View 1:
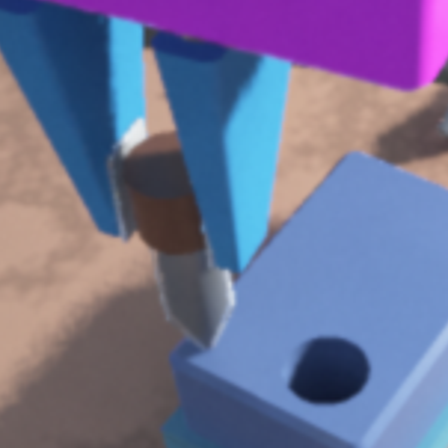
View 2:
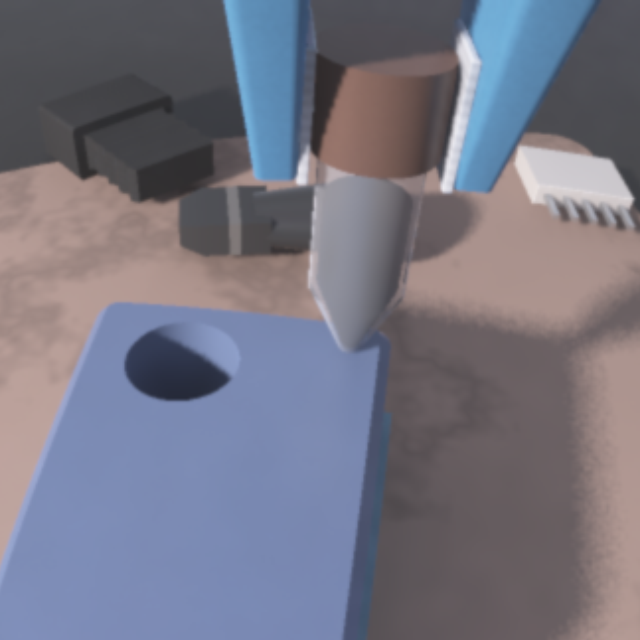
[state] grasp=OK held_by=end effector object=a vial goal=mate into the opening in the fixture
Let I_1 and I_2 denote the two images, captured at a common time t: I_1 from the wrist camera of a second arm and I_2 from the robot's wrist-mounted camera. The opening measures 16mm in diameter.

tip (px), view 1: (206,343)
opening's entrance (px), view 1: (326,370)
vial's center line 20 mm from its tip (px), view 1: (192,272)
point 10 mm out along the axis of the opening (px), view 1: (324,336)
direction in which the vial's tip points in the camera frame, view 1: [0.03, 0.56, 0.83]
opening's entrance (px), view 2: (181,359)
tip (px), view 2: (349,345)
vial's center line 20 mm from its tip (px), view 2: (363,232)
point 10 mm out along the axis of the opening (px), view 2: (176,306)
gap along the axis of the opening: 0 mm
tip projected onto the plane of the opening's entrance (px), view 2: (349,347)
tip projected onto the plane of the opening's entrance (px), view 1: (207,345)
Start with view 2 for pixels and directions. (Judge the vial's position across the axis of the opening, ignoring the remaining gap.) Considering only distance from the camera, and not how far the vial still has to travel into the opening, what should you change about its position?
Move it closer to the camera
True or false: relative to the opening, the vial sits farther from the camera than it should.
True
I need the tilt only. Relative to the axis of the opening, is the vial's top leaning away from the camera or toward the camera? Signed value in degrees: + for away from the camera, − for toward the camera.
0
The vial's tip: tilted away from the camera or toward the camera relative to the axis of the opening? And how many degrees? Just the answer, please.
0°
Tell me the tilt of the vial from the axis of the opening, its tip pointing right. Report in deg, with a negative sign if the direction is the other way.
0
